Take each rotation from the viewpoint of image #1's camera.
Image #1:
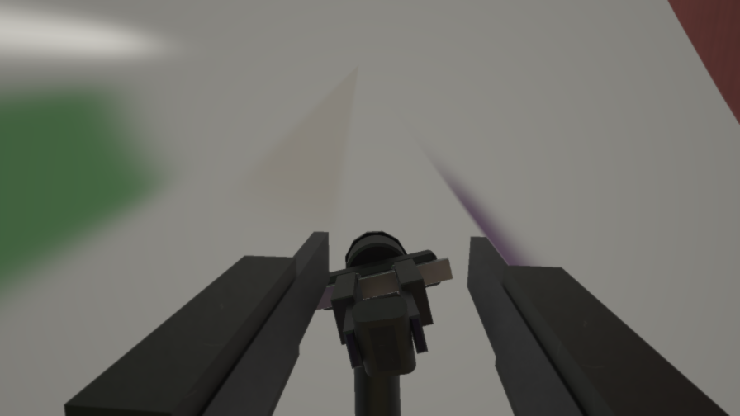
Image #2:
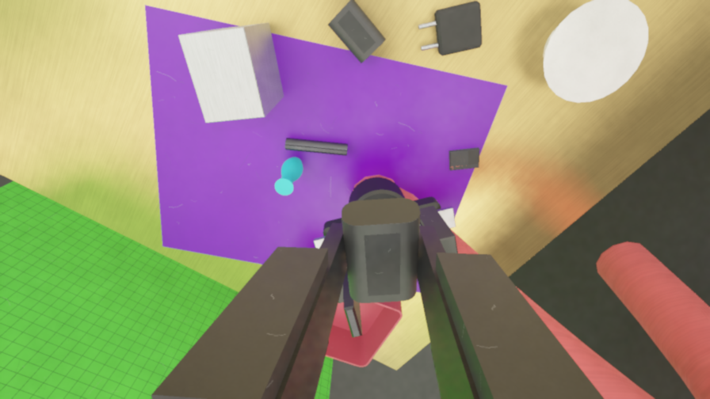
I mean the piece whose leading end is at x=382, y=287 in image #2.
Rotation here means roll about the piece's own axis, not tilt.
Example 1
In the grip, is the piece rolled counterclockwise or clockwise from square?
clockwise
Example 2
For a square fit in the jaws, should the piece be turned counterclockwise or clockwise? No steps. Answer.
counterclockwise
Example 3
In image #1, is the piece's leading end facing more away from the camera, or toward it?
toward
